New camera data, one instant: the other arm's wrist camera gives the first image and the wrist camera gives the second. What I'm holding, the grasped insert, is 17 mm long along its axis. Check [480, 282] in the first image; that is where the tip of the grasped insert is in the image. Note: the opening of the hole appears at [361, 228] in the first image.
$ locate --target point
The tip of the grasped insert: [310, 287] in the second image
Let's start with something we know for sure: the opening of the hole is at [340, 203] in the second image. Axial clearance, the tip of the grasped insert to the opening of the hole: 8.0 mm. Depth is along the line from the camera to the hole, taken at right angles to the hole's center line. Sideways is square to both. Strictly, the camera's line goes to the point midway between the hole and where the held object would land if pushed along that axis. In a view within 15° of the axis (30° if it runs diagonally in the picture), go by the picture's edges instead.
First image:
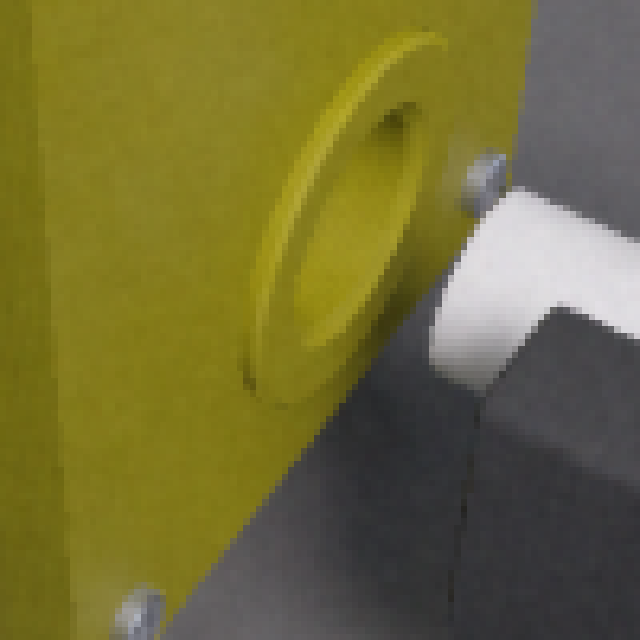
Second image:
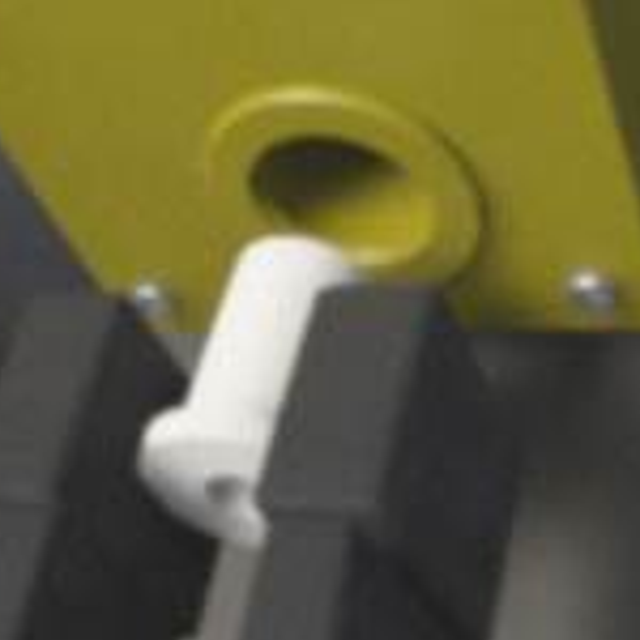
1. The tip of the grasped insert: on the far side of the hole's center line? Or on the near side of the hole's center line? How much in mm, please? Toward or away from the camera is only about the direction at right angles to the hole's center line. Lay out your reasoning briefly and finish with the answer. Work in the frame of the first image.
The first image: tip at [480, 282], hole at [361, 228]
The second image: tip at [310, 287], hole at [340, 203]
Let g be the gap along the axis, d the offset away from the first image's camera, and s the offset downward in the first image
s ≈ 0.0 mm
In the first image it looks 7.5 mm out along the axis: 0.95 g + 0.32 d = 7.5
In the second image it looks 0.0 mm across the axis (right is positive): 0.96 d - 0.29 s = 0.0
Solving: g = 7.9 mm, d = 0.0 mm
So: 0.0 mm
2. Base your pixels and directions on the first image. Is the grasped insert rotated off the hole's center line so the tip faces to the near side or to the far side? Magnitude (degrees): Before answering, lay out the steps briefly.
If it were straight, the grasped insert would be seen about 74° from end-on
It's seen about 73° from end-on
Its rear end leans 74 - 73 = 1° to the near side, so its tip points to the far side
So: 1° to the far side
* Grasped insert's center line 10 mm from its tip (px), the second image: [271, 405]
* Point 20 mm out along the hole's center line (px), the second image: [264, 431]
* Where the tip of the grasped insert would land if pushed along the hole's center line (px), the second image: [340, 202]
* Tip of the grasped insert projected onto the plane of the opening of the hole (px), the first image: [361, 227]
